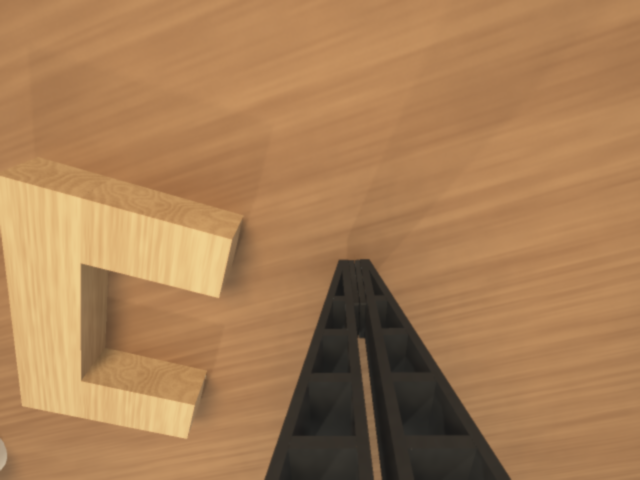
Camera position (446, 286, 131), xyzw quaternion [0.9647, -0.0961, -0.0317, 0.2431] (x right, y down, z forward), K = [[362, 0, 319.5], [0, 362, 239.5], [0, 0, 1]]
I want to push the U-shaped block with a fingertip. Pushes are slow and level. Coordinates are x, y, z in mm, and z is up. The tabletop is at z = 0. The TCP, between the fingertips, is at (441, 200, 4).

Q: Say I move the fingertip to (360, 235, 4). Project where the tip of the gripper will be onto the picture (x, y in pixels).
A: (138, 237)

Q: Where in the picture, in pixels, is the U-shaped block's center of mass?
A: (105, 314)

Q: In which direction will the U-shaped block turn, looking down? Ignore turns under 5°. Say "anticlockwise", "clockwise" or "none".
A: anticlockwise

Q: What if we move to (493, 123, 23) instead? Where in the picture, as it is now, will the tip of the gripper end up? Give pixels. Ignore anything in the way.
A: (495, 417)

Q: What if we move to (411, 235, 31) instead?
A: (247, 248)
